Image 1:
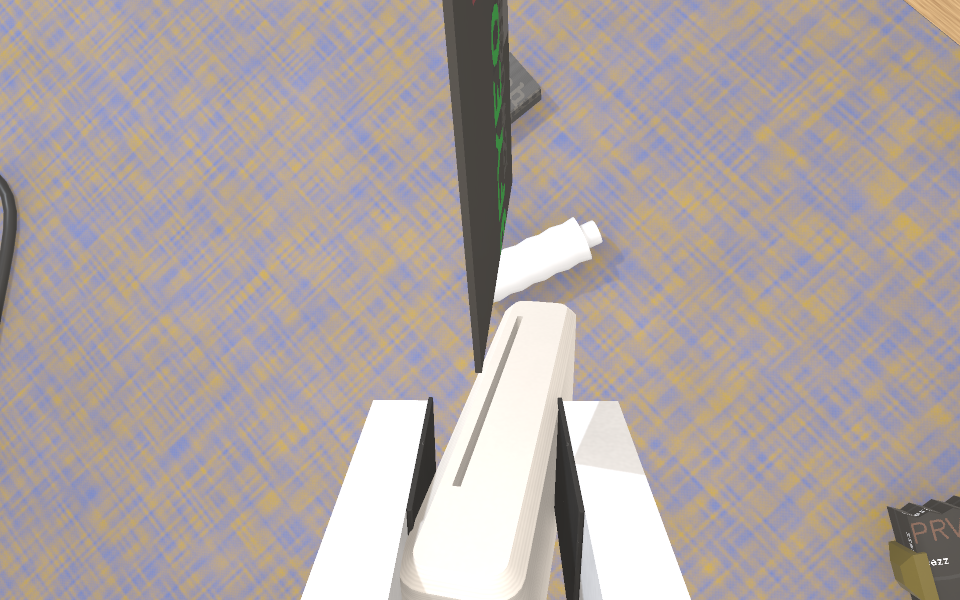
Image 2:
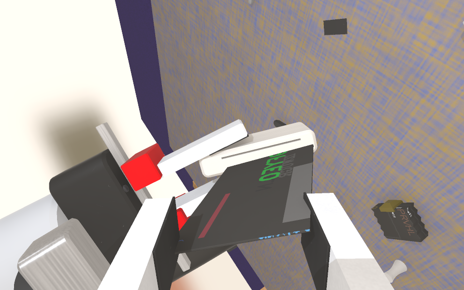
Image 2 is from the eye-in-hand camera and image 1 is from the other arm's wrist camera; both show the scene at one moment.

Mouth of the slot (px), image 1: x=495, y=382
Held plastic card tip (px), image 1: x=497, y=259
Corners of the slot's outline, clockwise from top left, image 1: x=516, y=318, x=522, y=318, x=462, y=481, x=453, y=480
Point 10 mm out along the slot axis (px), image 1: x=494, y=334
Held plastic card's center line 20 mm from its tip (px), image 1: x=492, y=149
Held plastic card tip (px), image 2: x=268, y=156
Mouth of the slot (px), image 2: x=260, y=148
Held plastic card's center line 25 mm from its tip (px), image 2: x=260, y=173
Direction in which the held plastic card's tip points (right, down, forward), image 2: [0.26, -0.30, 0.92]
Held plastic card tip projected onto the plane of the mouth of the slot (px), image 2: x=265, y=147
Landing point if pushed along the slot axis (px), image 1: x=499, y=373
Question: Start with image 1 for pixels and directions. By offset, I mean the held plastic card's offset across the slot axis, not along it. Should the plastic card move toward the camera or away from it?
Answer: toward
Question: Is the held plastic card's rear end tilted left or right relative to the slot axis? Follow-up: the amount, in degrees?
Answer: 2° left
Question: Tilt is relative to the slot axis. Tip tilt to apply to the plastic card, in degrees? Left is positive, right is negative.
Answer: +2°
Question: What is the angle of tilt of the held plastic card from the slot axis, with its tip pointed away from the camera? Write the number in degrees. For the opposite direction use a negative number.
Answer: 14
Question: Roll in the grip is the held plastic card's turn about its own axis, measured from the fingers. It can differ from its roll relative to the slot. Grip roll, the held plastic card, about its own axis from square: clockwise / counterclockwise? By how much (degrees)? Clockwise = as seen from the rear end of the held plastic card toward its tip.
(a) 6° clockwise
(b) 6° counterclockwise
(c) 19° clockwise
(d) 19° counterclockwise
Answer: d
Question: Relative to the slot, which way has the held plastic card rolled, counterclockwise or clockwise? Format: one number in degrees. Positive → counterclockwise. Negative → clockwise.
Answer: 6
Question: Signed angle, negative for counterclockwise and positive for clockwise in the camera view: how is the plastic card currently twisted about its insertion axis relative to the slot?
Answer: -6°
